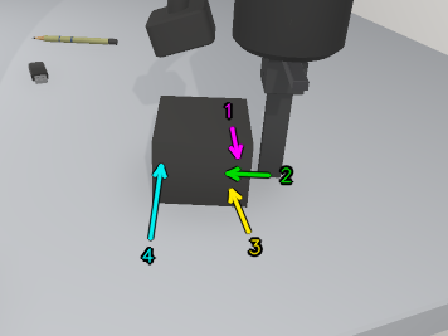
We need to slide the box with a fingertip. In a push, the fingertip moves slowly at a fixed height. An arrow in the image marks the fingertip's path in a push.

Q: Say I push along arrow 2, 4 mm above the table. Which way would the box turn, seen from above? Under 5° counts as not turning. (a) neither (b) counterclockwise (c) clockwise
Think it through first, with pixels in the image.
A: The push goes from (268, 175) to (228, 173).
In the image, it goes mostly left.
The center of mass is at (201, 148). Projected to the push's height, it's at (200, 171).
The push's line passes through the center of mass.
Pushing left, through the center of mass, slides it with almost no turn.
Answer: a
